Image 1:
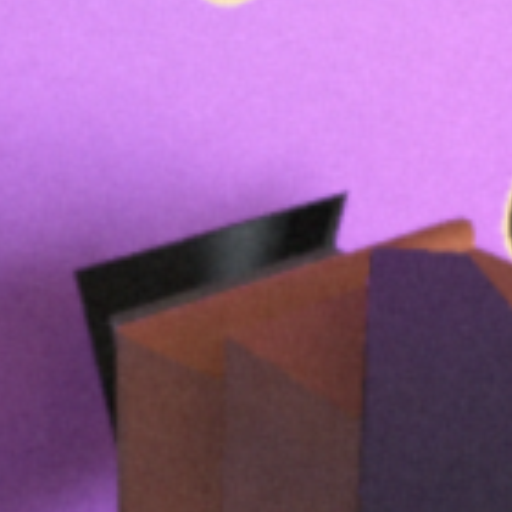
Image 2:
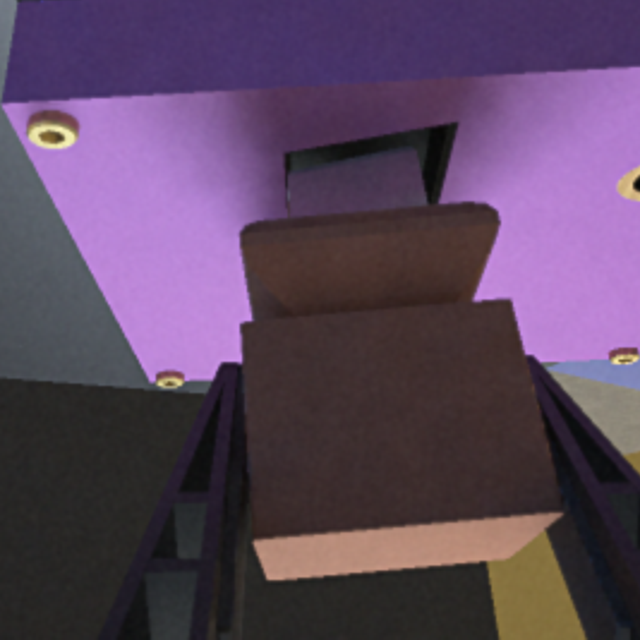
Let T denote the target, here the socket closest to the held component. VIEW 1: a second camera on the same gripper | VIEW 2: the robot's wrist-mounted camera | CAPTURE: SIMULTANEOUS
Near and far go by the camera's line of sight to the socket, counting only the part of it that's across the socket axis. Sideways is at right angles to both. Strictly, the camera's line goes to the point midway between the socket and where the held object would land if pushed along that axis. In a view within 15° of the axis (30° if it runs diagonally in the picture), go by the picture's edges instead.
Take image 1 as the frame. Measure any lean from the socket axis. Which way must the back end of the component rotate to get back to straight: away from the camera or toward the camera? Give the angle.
Away from the camera, 2°
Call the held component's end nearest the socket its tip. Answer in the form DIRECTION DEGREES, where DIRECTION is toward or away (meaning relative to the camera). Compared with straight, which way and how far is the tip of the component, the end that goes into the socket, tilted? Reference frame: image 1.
away 2
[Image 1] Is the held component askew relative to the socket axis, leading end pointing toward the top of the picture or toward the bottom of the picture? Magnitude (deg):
down, 1°
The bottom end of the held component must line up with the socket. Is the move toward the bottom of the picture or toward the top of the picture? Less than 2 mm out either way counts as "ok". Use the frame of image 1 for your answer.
up
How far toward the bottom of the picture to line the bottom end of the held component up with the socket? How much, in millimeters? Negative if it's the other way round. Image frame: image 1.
-2
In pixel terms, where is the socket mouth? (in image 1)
(220, 318)
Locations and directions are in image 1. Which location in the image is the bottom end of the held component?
(223, 345)
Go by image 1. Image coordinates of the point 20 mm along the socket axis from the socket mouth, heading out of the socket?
(330, 391)
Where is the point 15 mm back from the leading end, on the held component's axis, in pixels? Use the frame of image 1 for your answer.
(303, 397)
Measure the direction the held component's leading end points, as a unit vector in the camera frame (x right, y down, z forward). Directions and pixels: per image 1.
[-0.62, -0.17, 0.77]
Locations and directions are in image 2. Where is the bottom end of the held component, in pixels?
(346, 204)
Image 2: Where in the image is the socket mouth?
(364, 195)
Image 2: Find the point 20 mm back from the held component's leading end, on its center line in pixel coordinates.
(365, 330)
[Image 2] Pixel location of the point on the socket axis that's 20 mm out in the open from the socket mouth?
(378, 320)
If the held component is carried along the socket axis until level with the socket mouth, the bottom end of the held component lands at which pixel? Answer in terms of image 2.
(345, 195)
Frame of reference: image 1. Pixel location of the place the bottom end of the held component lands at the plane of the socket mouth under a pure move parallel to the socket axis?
(216, 340)
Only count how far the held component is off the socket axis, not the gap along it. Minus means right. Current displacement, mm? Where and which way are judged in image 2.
3 mm
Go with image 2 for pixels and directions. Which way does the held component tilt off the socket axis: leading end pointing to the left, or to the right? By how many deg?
left, 2°
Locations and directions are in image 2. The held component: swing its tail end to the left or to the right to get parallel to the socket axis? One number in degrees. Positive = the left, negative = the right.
2
